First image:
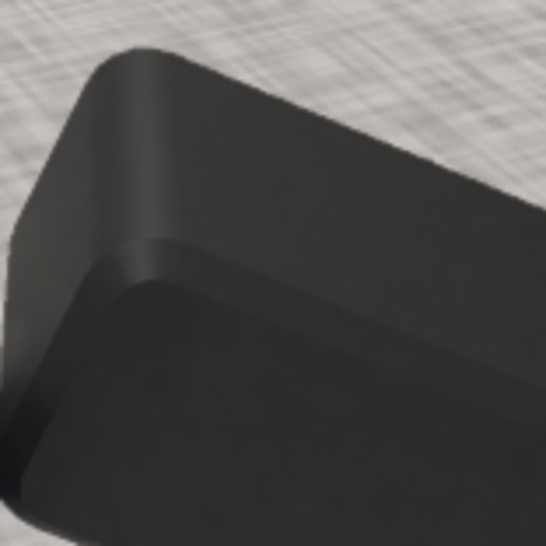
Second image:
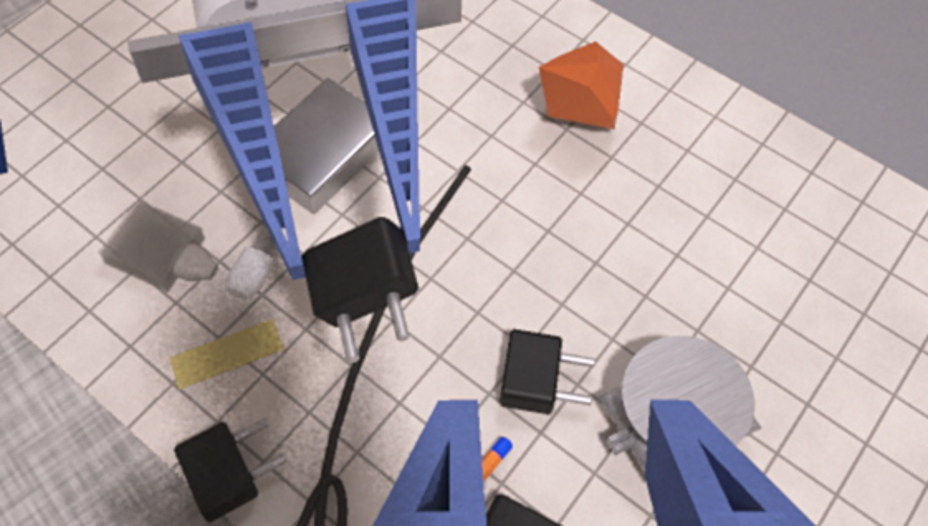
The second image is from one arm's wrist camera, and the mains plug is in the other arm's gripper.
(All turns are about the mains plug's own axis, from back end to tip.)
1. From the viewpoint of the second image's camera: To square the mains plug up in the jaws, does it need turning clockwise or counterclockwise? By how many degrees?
24° clockwise
